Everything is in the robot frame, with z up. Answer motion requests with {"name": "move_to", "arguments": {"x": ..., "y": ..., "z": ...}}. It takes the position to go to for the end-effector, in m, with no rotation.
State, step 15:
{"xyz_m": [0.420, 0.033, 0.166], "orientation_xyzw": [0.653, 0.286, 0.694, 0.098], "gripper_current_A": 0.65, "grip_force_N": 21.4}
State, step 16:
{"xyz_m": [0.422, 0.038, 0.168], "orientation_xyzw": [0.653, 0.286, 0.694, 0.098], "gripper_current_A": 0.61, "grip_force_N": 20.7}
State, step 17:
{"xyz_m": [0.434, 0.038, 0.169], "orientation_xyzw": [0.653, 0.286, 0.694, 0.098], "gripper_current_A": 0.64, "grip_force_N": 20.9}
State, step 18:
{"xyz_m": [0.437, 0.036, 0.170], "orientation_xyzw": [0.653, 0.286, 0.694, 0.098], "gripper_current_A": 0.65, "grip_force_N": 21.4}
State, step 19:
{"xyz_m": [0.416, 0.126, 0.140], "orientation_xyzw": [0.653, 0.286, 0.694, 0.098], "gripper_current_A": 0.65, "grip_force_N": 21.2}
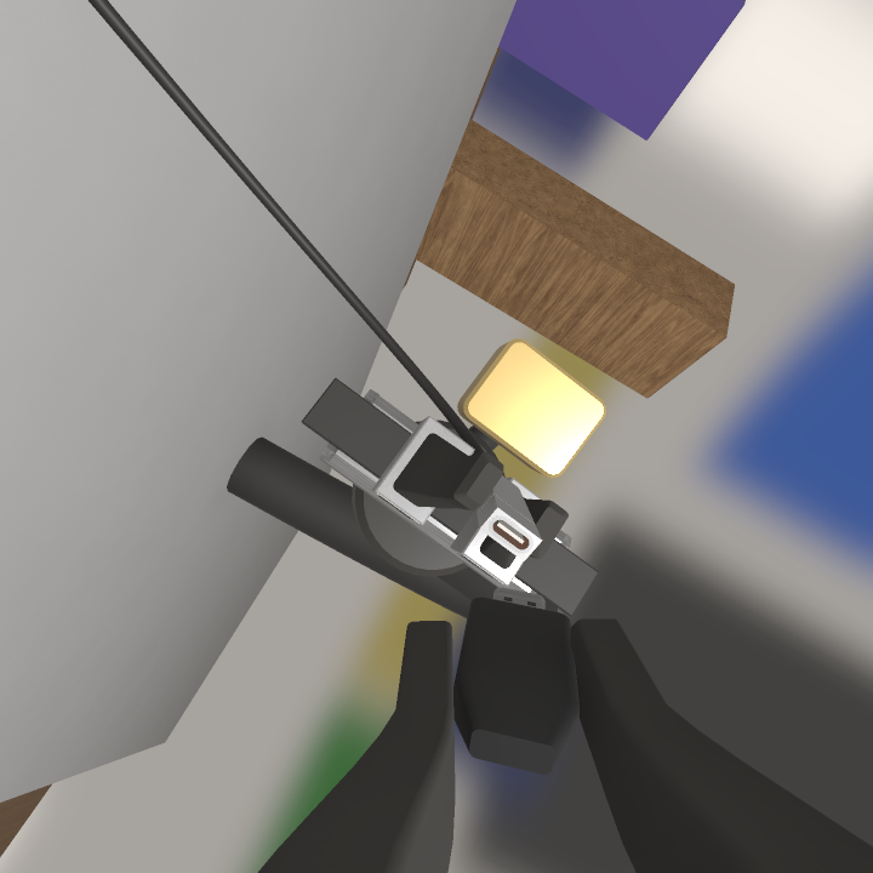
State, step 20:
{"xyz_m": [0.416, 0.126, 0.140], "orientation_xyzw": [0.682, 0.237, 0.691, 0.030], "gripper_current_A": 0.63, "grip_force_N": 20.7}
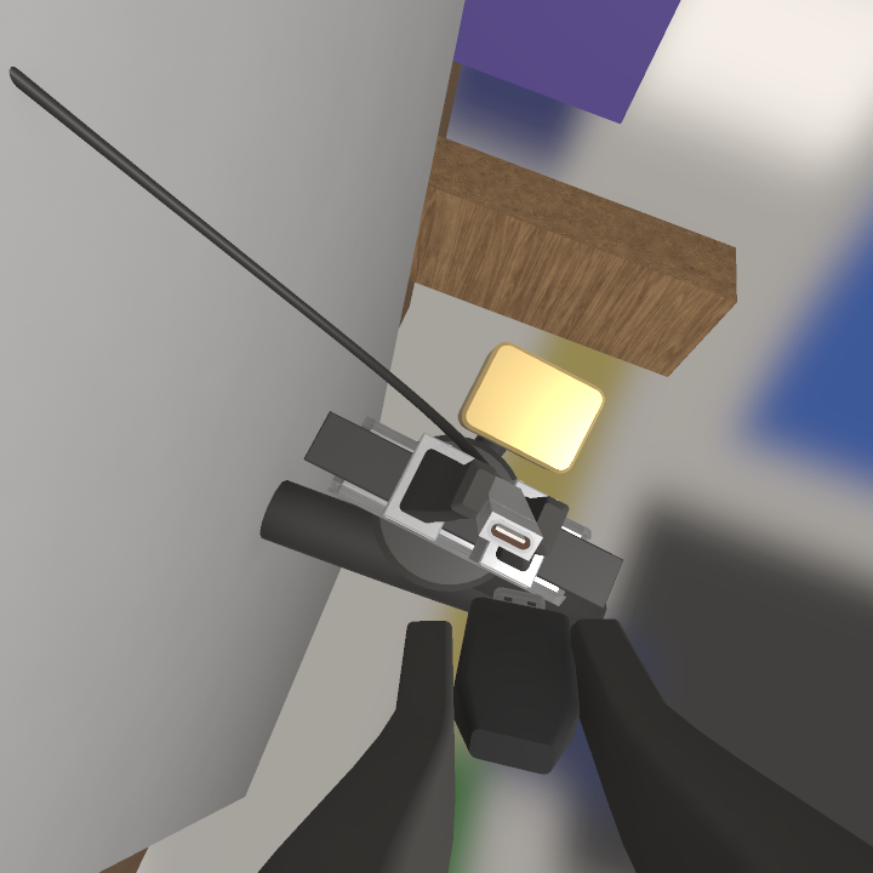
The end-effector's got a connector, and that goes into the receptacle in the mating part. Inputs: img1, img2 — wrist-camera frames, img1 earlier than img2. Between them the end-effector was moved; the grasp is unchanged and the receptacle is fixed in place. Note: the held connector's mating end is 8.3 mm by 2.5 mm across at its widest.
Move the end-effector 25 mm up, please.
{"name": "move_to", "arguments": {"x": 0.416, "y": 0.126, "z": 0.165}}
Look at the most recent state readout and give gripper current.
0.63 A
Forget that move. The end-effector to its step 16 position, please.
{"name": "move_to", "arguments": {"x": 0.422, "y": 0.038, "z": 0.168}}
